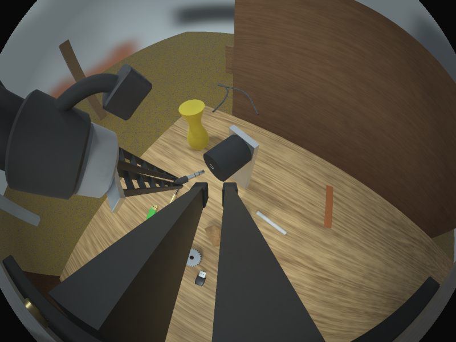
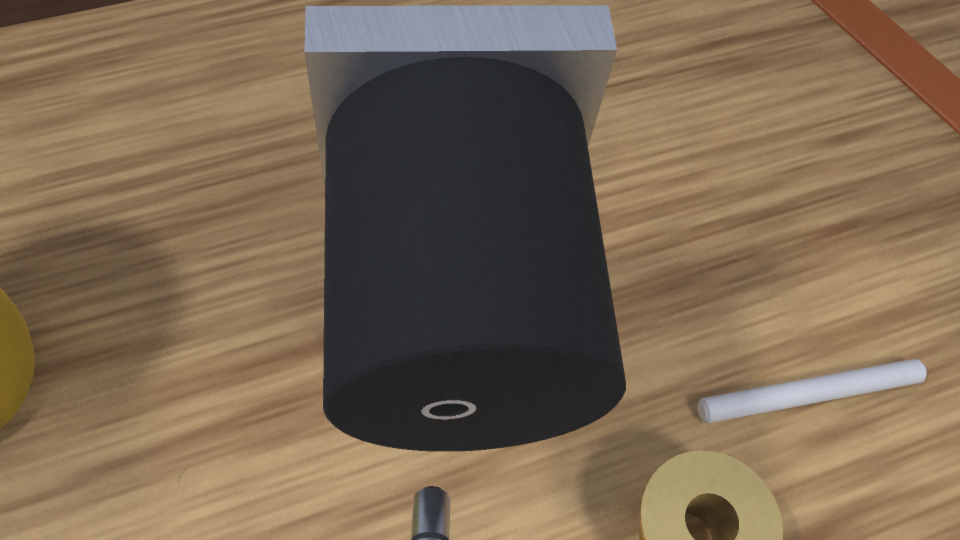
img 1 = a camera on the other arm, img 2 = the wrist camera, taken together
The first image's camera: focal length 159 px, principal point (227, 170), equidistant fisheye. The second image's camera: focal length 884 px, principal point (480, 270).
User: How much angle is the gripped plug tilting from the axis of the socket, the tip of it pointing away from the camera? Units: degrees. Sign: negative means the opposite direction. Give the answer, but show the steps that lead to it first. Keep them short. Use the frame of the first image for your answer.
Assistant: If it were straight, the gripped plug would be seen about 78° from end-on
It's seen about 66° from end-on
Its back end leans 78 - 66 = 12° nearer to the camera, so its tip points further from the camera
Final answer: 12
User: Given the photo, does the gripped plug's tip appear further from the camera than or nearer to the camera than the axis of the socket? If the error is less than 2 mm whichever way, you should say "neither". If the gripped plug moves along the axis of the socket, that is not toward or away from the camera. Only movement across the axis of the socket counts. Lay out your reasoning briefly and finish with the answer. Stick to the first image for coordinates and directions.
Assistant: The first image: tip at (203, 171), socket at (211, 166)
The second image: tip at (432, 492), socket at (448, 409)
Let g be the gap along the axis, d the offset away from the first image's camera, and s the offset downward in the first image
s ≈ -0.9 mm
In the first image it looks 14.2 mm out along the axis: 0.96 g + 0.27 d = 14.2
In the second image it looks -3.7 mm across the axis (right is positive): -0.52 d + 0.85 s = -3.7
Solving: g = 13.2 mm, d = 5.6 mm
Final answer: further
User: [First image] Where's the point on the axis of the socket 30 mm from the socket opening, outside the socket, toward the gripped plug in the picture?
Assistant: (196, 177)
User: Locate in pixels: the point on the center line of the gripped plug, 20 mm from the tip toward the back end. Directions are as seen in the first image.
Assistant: (192, 176)
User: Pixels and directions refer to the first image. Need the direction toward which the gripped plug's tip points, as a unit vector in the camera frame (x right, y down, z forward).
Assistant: [0.77, -0.36, 0.53]
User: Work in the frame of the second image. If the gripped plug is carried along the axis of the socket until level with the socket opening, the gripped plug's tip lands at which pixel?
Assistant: (428, 419)
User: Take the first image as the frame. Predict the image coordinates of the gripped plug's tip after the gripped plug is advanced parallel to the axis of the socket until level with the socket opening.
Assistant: (210, 166)
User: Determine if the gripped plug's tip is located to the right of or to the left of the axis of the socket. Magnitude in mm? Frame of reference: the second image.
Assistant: 3.7 mm left
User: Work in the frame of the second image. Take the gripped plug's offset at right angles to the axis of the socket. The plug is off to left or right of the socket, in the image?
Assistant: Left
